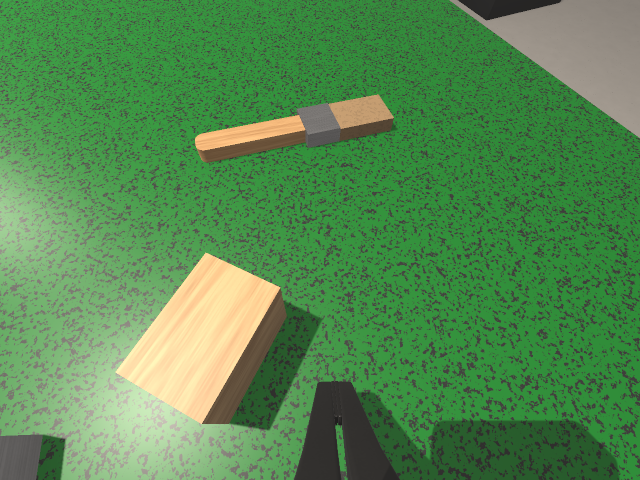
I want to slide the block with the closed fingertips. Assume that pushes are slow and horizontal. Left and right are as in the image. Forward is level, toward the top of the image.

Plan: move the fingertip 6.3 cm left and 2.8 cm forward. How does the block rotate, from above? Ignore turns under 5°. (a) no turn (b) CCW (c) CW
b

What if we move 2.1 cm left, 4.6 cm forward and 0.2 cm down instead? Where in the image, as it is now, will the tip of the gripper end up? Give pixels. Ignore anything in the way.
(290, 285)

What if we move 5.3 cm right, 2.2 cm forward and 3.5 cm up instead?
(484, 307)

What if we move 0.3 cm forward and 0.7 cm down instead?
(333, 379)

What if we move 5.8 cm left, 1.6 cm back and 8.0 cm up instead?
(25, 438)
